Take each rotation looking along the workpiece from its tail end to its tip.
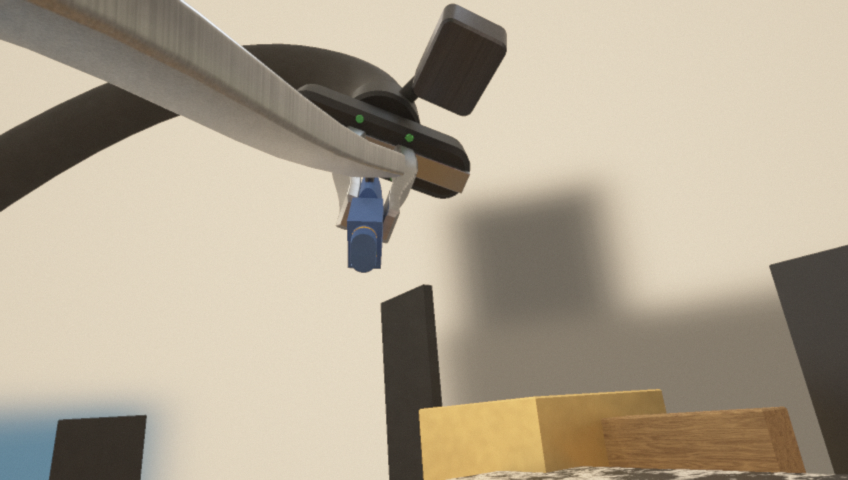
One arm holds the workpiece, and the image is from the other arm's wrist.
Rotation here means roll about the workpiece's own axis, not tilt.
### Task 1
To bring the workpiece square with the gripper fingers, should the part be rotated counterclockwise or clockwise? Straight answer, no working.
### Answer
Counterclockwise
